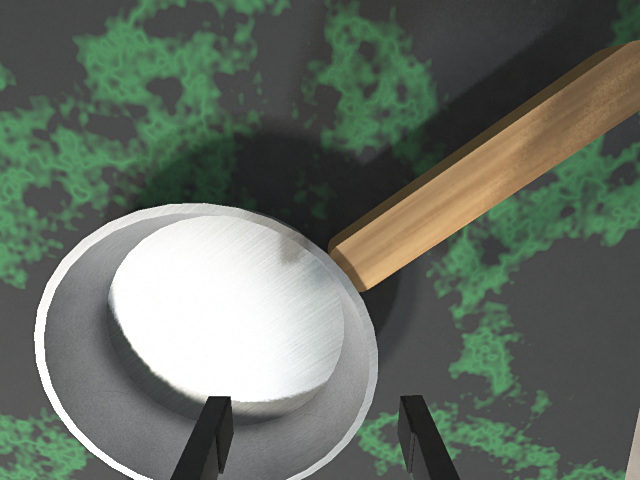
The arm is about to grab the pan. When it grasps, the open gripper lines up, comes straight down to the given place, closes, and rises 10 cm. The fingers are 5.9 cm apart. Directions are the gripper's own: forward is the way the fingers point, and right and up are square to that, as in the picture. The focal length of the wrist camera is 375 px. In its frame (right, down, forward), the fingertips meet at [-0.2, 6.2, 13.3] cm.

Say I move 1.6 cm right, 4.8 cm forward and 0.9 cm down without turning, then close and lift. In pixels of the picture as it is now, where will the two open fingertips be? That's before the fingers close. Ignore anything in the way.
[287, 356] and [409, 356]

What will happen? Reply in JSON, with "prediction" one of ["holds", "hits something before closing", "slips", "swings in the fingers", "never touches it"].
{"prediction": "swings in the fingers"}

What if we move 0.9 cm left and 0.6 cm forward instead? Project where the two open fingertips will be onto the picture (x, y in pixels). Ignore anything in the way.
[211, 403] and [370, 403]

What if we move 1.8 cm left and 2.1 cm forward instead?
[200, 376] and [344, 376]

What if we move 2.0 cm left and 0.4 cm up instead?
[174, 406] and [342, 406]

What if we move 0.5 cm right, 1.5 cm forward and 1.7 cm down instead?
[255, 421] and [400, 420]

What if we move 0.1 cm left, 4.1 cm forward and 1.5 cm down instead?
[251, 376] and [376, 376]

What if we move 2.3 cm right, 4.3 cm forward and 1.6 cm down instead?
[301, 375] and [424, 374]
